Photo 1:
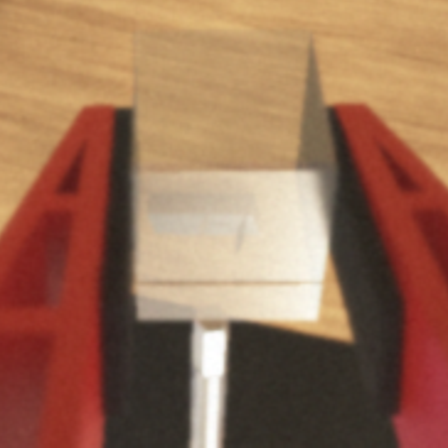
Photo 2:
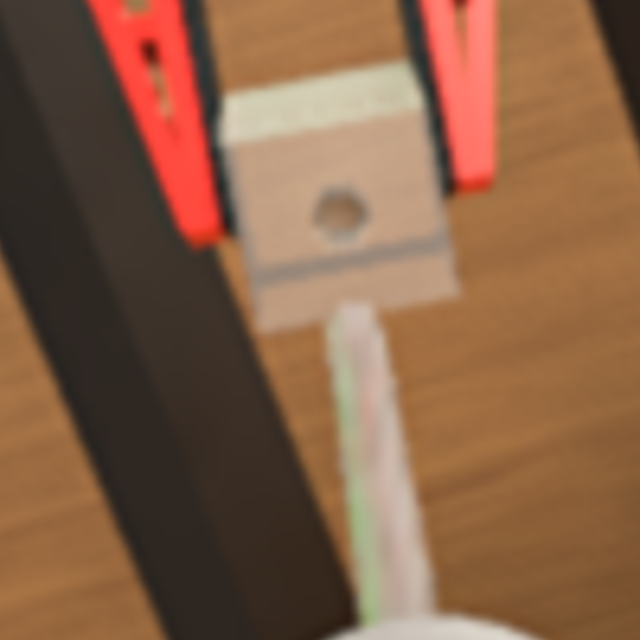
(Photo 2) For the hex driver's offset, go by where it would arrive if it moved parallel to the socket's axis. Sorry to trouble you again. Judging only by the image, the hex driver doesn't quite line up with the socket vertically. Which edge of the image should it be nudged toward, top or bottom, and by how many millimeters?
Top, 3.6 mm
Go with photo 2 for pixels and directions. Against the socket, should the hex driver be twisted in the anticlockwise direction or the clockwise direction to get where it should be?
anticlockwise
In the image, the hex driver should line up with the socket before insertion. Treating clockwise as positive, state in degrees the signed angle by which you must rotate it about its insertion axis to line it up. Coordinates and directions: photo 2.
-9°
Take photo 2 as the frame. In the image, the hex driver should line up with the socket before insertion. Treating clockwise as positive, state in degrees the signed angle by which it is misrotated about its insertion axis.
+9°
